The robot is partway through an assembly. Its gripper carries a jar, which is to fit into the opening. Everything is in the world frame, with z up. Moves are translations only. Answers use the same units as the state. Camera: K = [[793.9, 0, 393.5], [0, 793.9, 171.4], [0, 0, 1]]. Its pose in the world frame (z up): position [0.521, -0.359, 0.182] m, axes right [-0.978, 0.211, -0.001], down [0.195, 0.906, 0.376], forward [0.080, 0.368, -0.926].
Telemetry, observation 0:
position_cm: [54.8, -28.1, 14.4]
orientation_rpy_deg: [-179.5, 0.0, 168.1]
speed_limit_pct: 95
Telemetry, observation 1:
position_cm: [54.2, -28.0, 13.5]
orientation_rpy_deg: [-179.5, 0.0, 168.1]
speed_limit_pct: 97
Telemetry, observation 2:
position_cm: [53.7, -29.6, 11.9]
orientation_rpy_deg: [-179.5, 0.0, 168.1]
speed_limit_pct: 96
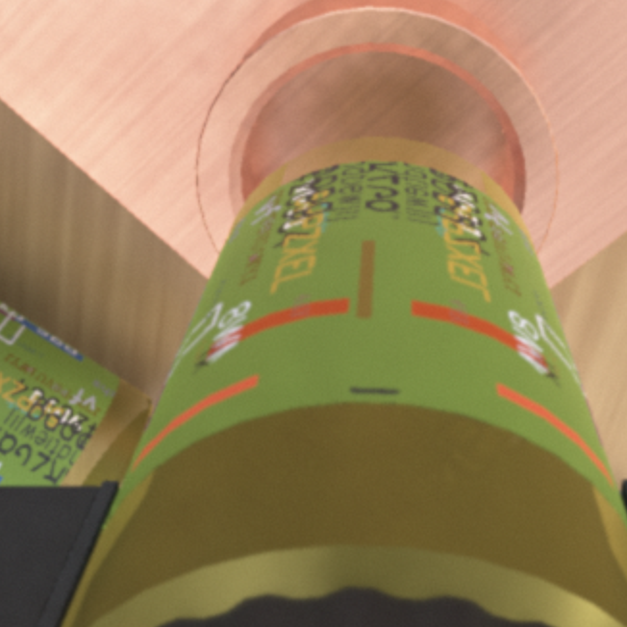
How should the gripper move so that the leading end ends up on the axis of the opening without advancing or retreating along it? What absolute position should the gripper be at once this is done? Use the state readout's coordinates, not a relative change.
[53.7, -30.1, 11.9]
